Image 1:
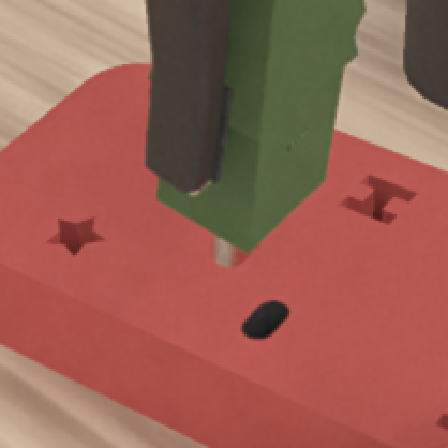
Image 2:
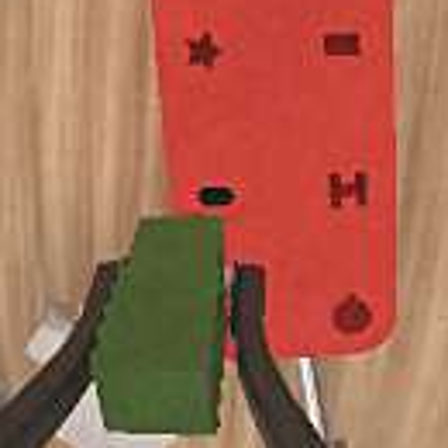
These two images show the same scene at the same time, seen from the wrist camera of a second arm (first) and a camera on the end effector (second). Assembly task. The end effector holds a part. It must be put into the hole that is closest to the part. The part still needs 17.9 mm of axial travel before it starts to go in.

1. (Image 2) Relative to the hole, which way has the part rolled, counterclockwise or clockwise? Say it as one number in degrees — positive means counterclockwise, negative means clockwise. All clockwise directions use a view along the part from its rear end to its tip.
-2
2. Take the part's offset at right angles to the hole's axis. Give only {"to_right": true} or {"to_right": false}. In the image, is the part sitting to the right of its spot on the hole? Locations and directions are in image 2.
{"to_right": false}
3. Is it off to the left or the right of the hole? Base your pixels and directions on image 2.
left
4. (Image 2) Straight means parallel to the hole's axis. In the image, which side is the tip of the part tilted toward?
Left
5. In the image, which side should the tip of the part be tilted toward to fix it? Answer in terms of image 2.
Right
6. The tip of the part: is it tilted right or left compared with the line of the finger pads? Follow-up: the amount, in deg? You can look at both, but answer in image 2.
0°
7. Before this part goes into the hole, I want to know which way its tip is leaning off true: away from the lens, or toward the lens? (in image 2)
Toward the lens
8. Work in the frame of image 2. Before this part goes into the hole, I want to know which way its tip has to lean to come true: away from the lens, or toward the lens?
Away from the lens
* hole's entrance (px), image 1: [265, 320]
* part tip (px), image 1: [236, 247]
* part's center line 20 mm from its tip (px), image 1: [246, 142]
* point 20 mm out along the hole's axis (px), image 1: [262, 221]
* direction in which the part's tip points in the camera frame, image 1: [-0.08, 0.54, 0.84]
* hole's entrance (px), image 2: [215, 196]
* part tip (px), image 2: [189, 219]
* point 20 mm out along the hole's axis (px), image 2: [208, 228]
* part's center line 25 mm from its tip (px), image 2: [177, 280]
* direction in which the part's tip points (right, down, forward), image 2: [-0.01, -0.37, 0.93]
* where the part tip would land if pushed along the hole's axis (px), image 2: [197, 192]
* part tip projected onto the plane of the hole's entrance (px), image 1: [240, 334]
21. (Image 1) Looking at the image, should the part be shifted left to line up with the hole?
No
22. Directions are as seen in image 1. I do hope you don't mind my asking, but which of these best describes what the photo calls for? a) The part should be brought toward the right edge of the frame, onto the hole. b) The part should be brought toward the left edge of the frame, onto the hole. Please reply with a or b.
a
